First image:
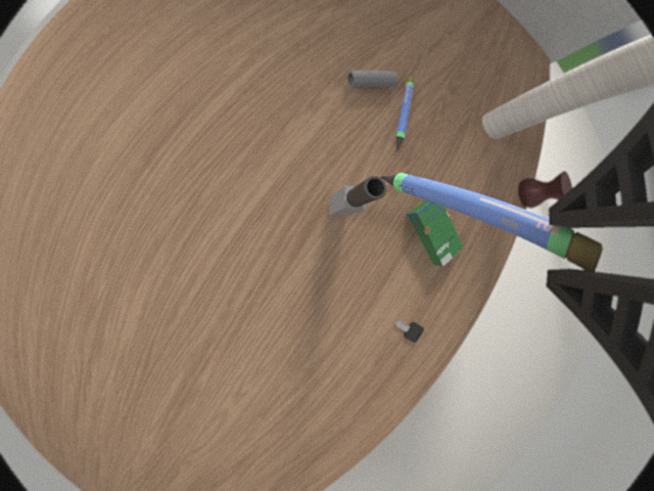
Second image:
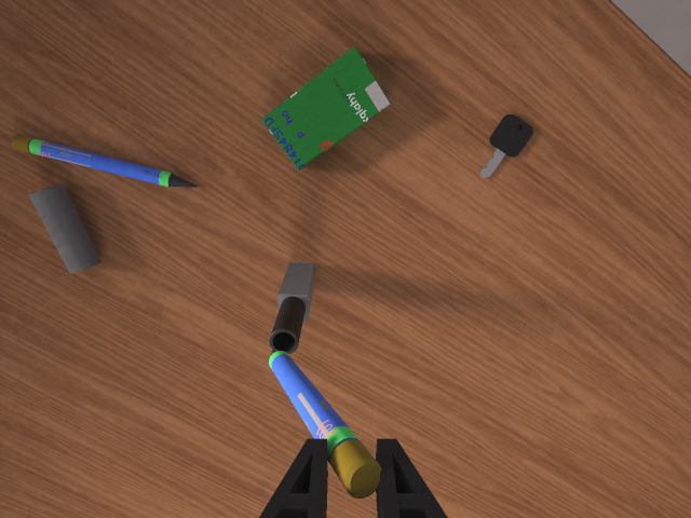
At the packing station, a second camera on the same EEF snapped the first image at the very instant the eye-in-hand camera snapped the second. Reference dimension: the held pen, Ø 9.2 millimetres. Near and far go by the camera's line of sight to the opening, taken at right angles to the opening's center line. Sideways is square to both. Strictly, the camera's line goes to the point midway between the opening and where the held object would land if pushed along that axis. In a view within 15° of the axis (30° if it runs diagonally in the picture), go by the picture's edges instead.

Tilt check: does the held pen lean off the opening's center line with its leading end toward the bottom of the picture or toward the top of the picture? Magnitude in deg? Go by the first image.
up, 25°

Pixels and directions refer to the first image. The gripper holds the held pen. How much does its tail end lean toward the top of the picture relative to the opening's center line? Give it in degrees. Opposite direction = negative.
-25

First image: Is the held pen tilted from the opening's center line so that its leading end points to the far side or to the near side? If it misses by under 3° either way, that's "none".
none

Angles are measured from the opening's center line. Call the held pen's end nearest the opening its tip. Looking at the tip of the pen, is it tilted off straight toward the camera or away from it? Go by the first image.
Toward

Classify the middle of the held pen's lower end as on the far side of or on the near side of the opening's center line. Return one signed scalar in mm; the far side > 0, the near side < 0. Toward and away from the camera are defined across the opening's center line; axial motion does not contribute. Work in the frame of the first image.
2.2

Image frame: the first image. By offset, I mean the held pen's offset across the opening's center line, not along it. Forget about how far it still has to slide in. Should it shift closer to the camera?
Yes

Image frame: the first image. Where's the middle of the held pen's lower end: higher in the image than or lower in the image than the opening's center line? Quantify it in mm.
higher, 3.7 mm
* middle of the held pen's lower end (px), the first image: (381, 177)
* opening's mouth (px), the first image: (375, 187)
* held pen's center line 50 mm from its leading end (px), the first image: (453, 198)
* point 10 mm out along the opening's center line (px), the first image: (382, 183)
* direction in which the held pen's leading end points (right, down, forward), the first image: [-0.41, -0.38, 0.83]
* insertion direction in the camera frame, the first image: [-0.19, -0.03, 0.98]
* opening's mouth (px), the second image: (283, 342)
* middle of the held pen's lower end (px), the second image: (272, 351)
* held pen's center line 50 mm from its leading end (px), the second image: (298, 387)
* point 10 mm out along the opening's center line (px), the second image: (281, 353)
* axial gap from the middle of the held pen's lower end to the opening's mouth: 8.1 mm
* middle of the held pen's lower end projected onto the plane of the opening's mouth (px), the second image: (275, 342)
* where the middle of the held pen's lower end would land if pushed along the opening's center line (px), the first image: (375, 180)

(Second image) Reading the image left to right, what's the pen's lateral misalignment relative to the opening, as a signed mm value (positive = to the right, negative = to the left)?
-4.1 mm

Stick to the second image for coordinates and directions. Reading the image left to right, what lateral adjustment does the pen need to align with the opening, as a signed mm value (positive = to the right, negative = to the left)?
+4.1 mm
